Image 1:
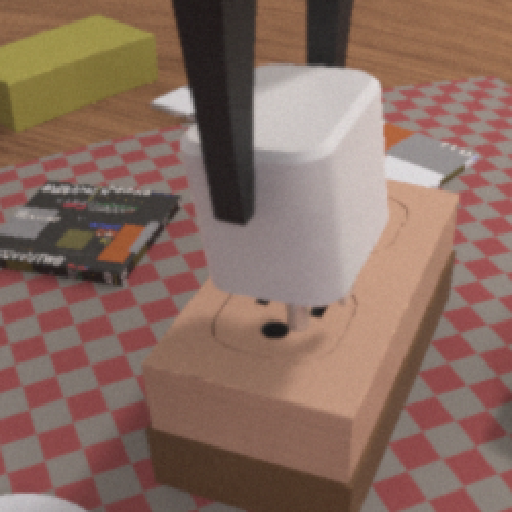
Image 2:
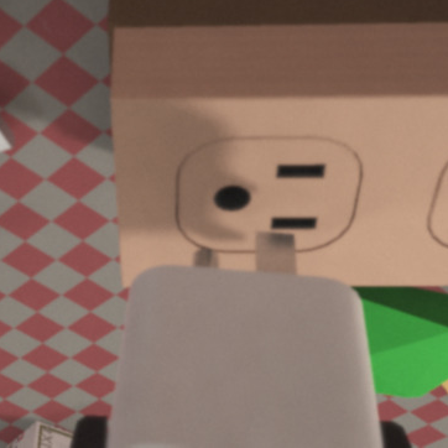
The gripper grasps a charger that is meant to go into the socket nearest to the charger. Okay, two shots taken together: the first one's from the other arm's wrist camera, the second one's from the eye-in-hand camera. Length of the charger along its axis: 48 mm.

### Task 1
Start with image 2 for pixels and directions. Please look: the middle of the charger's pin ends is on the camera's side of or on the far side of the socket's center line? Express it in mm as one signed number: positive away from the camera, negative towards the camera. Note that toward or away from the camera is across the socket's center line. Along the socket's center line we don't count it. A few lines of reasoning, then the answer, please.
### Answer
Image 2: leading end at [240, 259], socket at [266, 198]
Image 1: leading end at [310, 307], socket at [285, 313]
Let g be the gap along the axis, d the offset away from image 2's camera, and s the offset to the right in image 2
s ≈ -5.6 mm
In image 2 it looks 9.7 mm out along the axis: 0.73 g + 0.69 d + 0.02 s = 9.7
In image 1 it looks 5.2 mm across the axis (right is positive): 0.97 d + 0.24 s = 5.2
Solving: g = 7.1 mm, d = 6.7 mm
So: 6.7
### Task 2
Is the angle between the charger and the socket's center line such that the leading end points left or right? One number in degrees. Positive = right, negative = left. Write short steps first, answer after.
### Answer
Leading end at [240, 259]
30 mm back along its center line: [239, 409]
If it were straight, that would be at [256, 421]
The difference has a component of 15.0 px left
At about 7.03 px/mm, that's 15.0 / 7.03 = 2.1 mm
Its back end leans asin(2.1 / 30) = 4° that way, so its leading end points right
So: 4
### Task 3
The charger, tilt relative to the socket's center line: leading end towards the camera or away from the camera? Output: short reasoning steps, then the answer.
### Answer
If it were straight, the charger would be seen about 50° from end-on
It's seen about 44° from end-on
Its back end leans 50 - 44 = 6° towards the camera, so its leading end points away from the camera
So: away
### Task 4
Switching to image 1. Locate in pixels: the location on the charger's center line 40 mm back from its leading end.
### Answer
[287, 141]
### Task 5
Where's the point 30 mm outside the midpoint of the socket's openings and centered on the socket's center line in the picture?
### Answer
[285, 196]
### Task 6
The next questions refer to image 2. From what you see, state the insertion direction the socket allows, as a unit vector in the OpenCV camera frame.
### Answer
[0.02, -0.65, 0.76]
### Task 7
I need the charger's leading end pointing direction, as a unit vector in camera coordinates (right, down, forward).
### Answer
[0.11, -0.57, 0.81]
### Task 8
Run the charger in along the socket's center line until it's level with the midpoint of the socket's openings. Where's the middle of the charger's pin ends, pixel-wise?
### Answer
[237, 227]
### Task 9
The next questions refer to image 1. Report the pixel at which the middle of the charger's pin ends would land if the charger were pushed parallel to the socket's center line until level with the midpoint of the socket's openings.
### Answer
[309, 334]
